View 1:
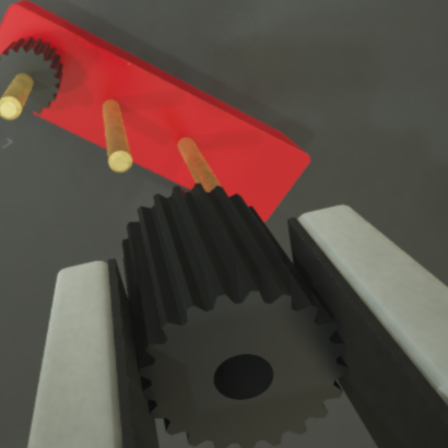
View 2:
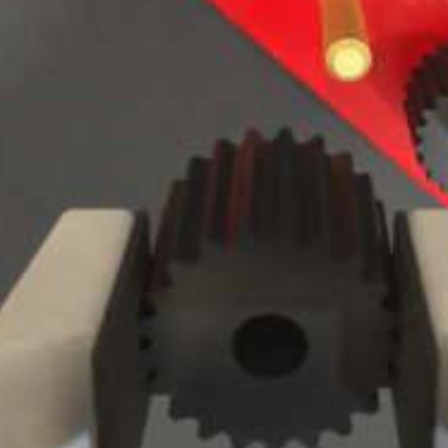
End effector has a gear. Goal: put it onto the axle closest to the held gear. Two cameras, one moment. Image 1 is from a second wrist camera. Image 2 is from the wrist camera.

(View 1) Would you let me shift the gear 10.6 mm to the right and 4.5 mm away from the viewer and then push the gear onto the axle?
No. That move goes the wrong way. Move the gear 10.6 mm to the left and 4.5 mm away from the viewer. Then guide it straight on.
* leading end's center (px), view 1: (193, 246)
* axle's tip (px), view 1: (120, 163)
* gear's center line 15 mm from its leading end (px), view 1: (222, 322)
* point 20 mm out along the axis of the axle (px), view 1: (128, 204)
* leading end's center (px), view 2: (273, 229)
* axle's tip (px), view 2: (348, 62)
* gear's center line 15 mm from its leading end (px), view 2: (271, 303)
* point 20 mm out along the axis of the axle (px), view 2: (356, 114)
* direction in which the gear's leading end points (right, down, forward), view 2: [0.00, -0.38, 0.93]
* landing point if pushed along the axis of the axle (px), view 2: (278, 91)
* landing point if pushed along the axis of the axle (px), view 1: (152, 141)
